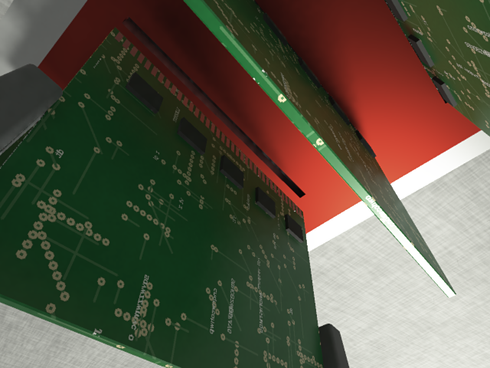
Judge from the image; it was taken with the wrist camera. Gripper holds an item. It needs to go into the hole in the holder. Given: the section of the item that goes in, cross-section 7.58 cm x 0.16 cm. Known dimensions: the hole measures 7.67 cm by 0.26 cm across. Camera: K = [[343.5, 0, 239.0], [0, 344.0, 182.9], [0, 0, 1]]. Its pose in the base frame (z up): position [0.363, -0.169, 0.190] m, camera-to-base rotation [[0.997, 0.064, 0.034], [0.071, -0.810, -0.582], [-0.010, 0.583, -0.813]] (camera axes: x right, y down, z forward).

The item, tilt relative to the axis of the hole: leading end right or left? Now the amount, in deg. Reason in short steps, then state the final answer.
Leading end at [226, 139]
50 mm back along its center line: [208, 314]
If it were straight, that would be at [213, 291]
The difference has a component of 3.2 px left
At about 6.08 px/mm, that's 3.2 / 6.08 = 0.5 mm
Its tail end leans asin(0.5 / 50) = 1° that way, so its leading end points right
Final answer: 1° right

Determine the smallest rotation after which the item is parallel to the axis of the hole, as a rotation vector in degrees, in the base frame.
[-8, 1, 0]

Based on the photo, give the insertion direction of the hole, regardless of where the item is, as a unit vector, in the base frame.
[0.00, 0.00, -1.00]

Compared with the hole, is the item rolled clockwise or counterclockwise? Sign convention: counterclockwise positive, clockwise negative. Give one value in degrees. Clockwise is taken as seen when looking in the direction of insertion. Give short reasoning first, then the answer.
Across its leading end, its midline runs from [119, 35] to [298, 209]
Matched to the hole, that would run from [114, 40] to [302, 207]
So it's rolled about 3° clockwise
Final answer: -3

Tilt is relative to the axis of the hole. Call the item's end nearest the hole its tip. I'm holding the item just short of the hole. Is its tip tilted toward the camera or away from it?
Toward the camera.

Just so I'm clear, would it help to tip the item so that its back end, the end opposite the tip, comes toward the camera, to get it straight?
Yes
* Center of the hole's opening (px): [227, 121]
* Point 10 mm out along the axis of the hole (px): [226, 137]
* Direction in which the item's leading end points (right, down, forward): [0.03, -0.69, 0.72]
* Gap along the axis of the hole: 11.3 mm
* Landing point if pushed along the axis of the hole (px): [228, 121]
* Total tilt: 8°
